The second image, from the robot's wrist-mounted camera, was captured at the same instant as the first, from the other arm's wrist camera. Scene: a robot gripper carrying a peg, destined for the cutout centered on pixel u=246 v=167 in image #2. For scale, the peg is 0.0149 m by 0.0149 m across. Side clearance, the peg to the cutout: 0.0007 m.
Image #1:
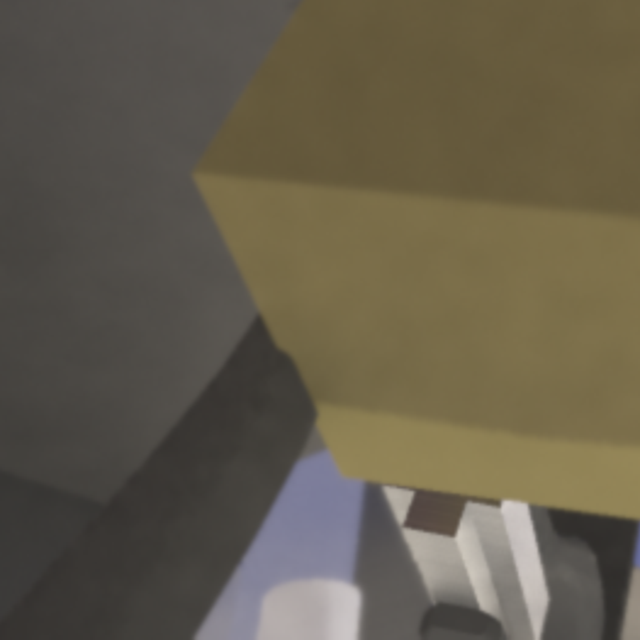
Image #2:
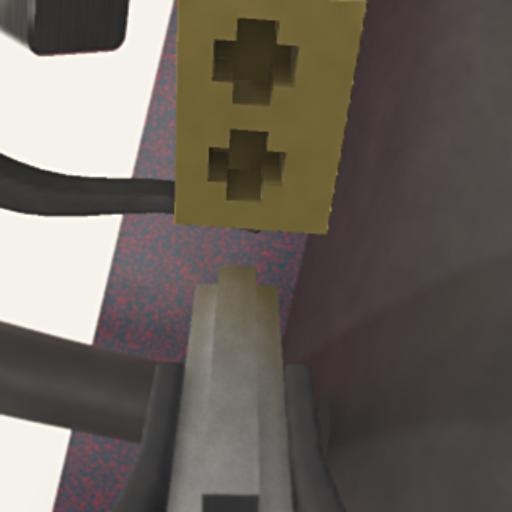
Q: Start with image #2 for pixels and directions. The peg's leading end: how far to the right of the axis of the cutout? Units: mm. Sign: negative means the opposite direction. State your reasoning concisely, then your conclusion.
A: Tip at (236, 299), cutout at (246, 167)
Gap along the axis ≈ 29.2 mm
Pushed straight in, it lands at (238, 224)
Its miss has a component of 6.9 px left
Scale that way ≈ 4.56 px/mm
Offset = 6.9 / 4.56 = 1.5 mm
Answer: -1.5
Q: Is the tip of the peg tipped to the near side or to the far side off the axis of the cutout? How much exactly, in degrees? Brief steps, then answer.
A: If it were straight, the peg would be seen about 36° from end-on
It's seen about 36° from end-on
Its back end leans 36 - 36 = 0°
Answer: 0 degrees
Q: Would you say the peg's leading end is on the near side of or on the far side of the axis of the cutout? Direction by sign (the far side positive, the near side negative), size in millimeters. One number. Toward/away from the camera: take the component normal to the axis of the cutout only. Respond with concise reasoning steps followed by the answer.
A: Image #2: tip at (236, 299), cutout at (246, 167)
Image #1: tip at (449, 469), cutout at (542, 347)
Let g be the gap along the axis, d the offset away from image #2's camera, and s the offset to the right in image #2
s ≈ -1.5 mm
In image #2 it looks 24.3 mm out along the axis: 0.4 g + 0.92 d + 0.01 s = 24.3
In image #1 it looks 11.7 mm out along the axis: 0.52 g - 0.34 d - 0.78 s = 11.7
Solving: g = 29.2 mm, d = 13.7 mm
Answer: 13.7
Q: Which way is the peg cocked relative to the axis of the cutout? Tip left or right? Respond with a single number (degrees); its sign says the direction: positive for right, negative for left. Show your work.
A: Tip at (236, 299)
30 mm back along its center line: (232, 419)
If it were straight, that would be at (232, 419)
The difference has a component of 0.0 px left
At about 6.85 px/mm, that's 0.0 / 6.85 = 0.0 mm
Its back end leans asin(0.0 / 30) = 0° that way
Answer: 0
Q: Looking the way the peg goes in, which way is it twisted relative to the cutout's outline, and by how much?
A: Counterclockwise, 3°
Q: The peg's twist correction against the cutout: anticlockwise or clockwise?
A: The twist correction is clockwise.
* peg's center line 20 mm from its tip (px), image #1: (471, 536)
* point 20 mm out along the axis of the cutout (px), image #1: (557, 442)
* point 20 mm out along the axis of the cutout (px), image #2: (246, 210)
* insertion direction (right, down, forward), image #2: [0.01, -0.56, 0.83]
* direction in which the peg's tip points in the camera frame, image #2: [0.01, -0.56, 0.83]
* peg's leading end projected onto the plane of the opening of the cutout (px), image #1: (406, 337)
